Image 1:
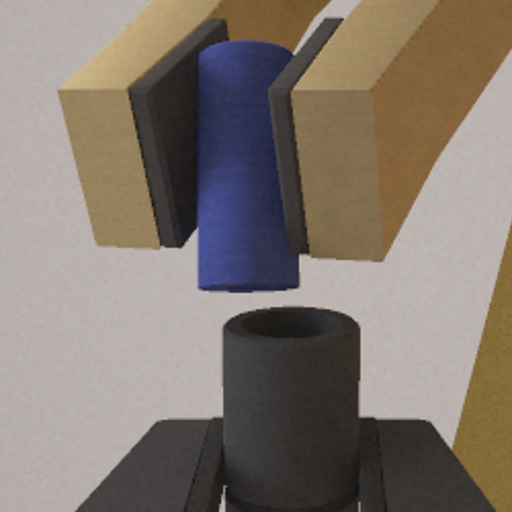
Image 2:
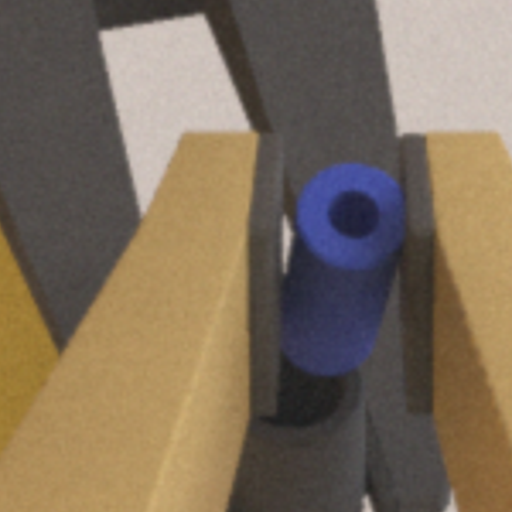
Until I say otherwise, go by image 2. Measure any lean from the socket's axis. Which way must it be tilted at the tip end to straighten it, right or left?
right
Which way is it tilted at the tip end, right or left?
left
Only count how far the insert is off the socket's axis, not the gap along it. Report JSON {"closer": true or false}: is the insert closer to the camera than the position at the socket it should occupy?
{"closer": false}
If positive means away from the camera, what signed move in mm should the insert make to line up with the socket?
-3.5 mm
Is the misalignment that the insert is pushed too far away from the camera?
Yes
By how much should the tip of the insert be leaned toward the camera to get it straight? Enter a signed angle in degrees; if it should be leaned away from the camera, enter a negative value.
18°
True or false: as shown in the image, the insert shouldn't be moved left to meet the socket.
False
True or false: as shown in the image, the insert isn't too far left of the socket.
True
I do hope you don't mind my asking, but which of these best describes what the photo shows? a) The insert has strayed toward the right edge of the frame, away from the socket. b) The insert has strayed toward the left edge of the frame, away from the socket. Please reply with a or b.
a
